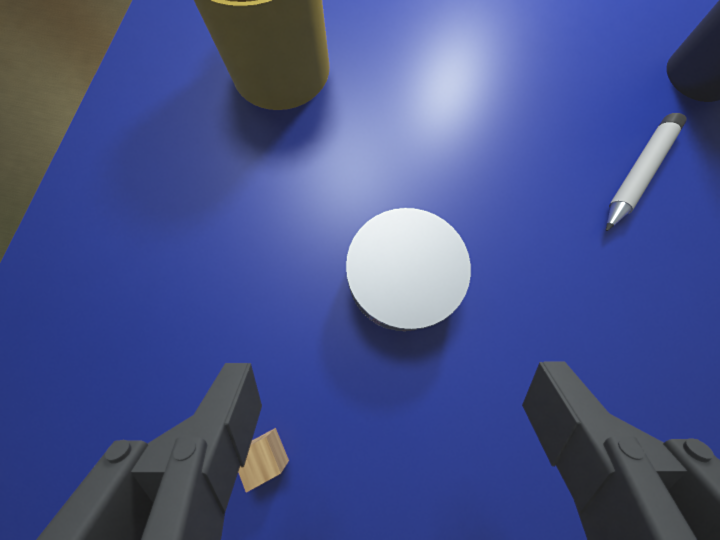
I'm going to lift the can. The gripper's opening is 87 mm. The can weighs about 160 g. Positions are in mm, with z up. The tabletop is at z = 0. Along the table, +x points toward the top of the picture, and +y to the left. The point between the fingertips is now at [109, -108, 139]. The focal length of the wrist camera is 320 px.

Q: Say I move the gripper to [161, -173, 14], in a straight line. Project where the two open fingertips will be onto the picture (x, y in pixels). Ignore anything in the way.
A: [405, 291] and [523, 290]

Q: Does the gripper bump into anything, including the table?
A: Yes.

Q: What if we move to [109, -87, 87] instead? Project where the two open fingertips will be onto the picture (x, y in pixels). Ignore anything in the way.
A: [248, 372] and [430, 372]

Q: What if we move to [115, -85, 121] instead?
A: [212, 361] and [441, 360]

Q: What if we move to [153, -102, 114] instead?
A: [270, 268] and [473, 267]

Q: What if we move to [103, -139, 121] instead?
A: [356, 397] and [592, 396]

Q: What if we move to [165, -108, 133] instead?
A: [273, 225] and [503, 224]

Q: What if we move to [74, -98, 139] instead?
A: [213, 510] and [509, 510]
